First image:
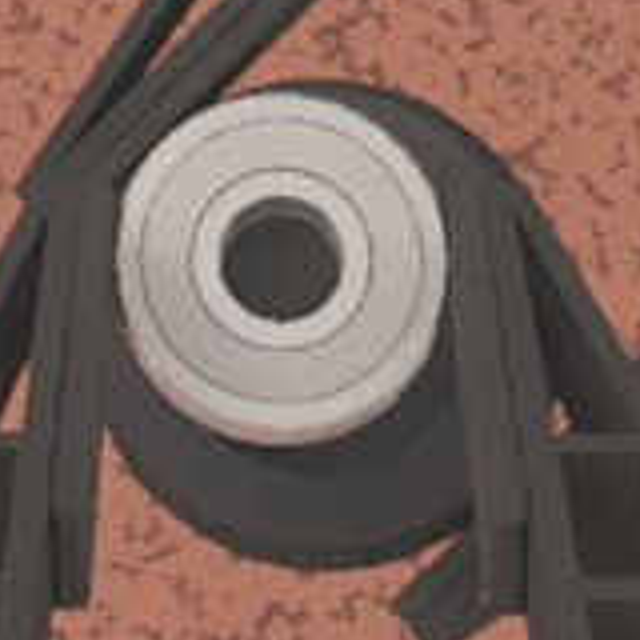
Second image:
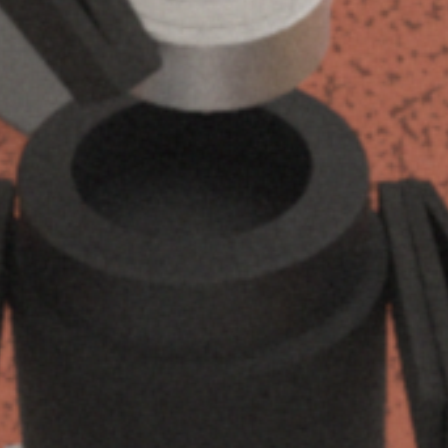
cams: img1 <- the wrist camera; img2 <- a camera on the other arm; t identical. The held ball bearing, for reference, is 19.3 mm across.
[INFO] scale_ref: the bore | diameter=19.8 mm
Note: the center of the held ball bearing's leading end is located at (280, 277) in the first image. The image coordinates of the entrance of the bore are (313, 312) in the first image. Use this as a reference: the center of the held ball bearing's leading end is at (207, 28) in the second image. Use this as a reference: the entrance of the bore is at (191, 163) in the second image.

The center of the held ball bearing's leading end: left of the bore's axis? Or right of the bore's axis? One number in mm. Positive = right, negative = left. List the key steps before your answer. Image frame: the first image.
Leading end at (280, 277), bore at (313, 312)
Gap along the axis ≈ 12.9 mm
Pushed straight in, it lands at (295, 292)
Its miss has a component of 18.4 px left
Scale that way ≈ 15.84 px/mm
Offset = 18.4 / 15.84 = 1.2 mm
=> -1.2
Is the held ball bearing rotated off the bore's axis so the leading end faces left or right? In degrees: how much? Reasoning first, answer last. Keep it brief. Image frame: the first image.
Leading end at (280, 277)
10 mm back along its center line: (281, 248)
If it were straight, that would be at (267, 264)
The difference has a component of 14.0 px right
At about 17.86 px/mm, that's 14.0 / 17.86 = 0.8 mm
Its back end leans asin(0.8 / 10) = 5° that way, so its leading end points left
=> Left, 5°
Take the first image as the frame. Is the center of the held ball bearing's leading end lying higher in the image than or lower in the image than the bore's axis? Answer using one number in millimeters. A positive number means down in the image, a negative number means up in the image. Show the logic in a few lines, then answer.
Leading end at (280, 277), bore at (313, 312)
Gap along the axis ≈ 12.9 mm
Pushed straight in, it lands at (295, 292)
Its miss has a component of 20.1 px up in the image
Scale that way ≈ 16.14 px/mm
Offset = 20.1 / 16.14 = 1.2 mm
=> -1.2
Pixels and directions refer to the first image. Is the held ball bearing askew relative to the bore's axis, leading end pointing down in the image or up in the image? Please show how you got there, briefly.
Leading end at (280, 277)
10 mm back along its center line: (281, 248)
If it were straight, that would be at (267, 264)
The difference has a component of 16.7 px up in the image
At about 18.15 px/mm, that's 16.7 / 18.15 = 0.9 mm
Its back end leans asin(0.9 / 10) = 5° that way, so its leading end points down in the image
=> Down
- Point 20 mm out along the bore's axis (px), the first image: (292, 290)
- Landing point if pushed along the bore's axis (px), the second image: (212, 163)
